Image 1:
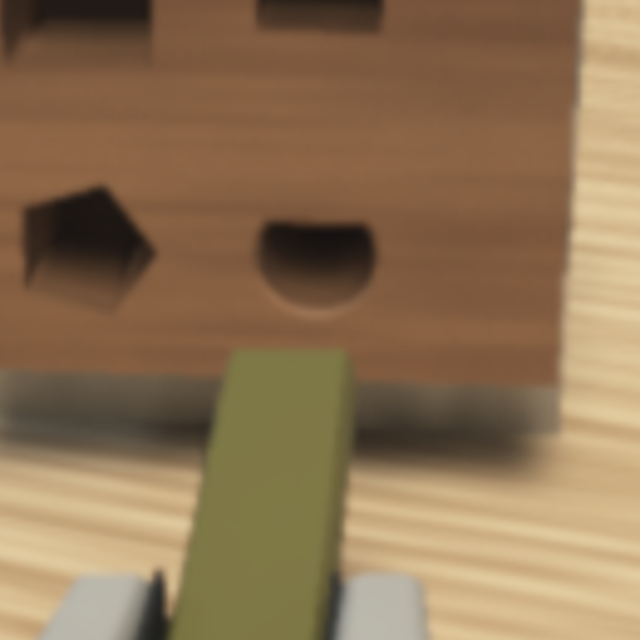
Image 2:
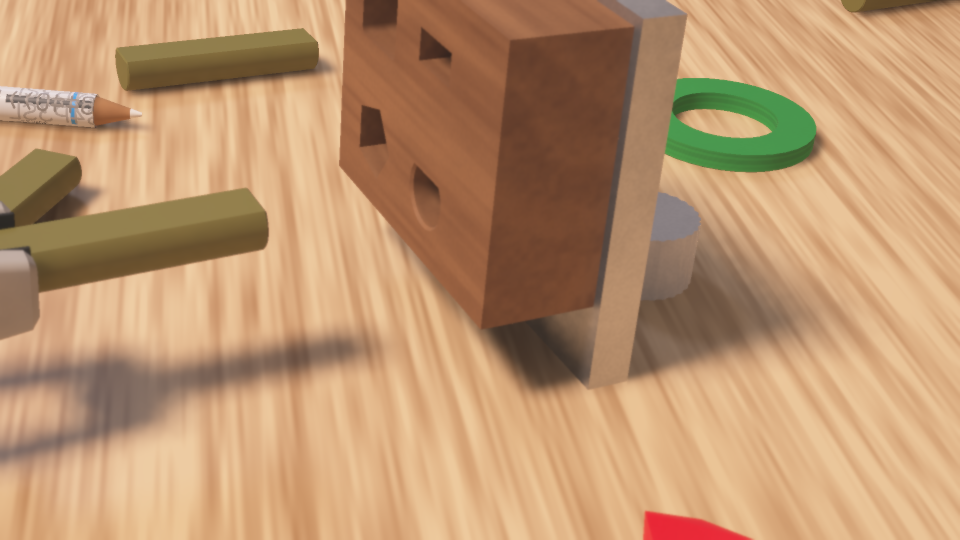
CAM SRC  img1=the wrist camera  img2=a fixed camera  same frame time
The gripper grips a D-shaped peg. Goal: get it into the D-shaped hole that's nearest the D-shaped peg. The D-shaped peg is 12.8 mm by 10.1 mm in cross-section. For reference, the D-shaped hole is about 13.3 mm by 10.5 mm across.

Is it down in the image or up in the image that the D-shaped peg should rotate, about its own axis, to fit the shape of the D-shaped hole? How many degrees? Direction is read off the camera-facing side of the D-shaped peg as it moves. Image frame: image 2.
down, 2°
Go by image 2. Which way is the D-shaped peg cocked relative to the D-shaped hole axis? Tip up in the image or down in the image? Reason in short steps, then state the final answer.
Tip at [258, 216]
30 mm back along its center line: [98, 245]
If it were straight, that would be at [97, 240]
The difference has a component of 4.6 px down in the image
At about 5.59 px/mm, that's 4.6 / 5.59 = 0.8 mm
Its rear end leans asin(0.8 / 30) = 2° that way, so its tip points up in the image
Answer: up
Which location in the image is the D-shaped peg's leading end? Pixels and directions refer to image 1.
[291, 382]
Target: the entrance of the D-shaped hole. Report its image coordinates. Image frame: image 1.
[316, 258]
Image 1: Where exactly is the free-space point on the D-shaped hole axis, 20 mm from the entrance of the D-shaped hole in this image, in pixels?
[303, 330]
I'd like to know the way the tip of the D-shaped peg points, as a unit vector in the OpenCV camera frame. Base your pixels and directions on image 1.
[0.00, -0.46, 0.89]
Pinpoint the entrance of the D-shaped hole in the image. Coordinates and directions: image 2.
[424, 194]
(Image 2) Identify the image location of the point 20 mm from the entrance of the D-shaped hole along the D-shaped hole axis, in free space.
[330, 209]
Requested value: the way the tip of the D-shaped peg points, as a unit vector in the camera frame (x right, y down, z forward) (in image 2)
[0.89, -0.19, 0.41]
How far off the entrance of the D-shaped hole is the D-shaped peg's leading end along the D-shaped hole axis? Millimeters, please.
34.5 mm
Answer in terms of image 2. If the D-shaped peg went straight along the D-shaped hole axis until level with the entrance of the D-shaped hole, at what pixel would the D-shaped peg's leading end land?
[424, 190]
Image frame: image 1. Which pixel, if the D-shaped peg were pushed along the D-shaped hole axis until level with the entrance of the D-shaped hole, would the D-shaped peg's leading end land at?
[314, 250]
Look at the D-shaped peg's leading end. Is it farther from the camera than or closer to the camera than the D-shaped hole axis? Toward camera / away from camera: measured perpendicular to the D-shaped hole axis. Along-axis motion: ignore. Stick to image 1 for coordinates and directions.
closer
